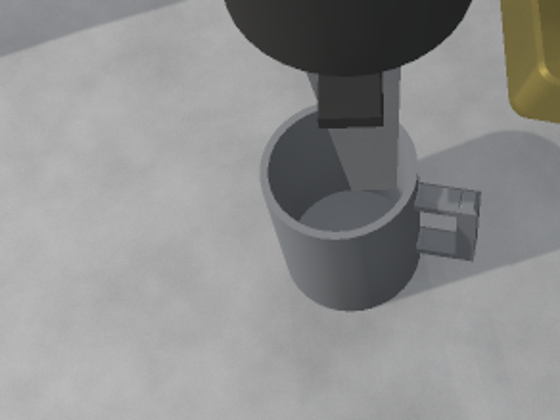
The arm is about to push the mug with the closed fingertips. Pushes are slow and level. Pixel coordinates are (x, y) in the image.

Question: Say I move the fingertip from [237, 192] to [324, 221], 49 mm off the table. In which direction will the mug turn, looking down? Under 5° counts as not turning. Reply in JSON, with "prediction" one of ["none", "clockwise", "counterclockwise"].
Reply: {"prediction": "counterclockwise"}
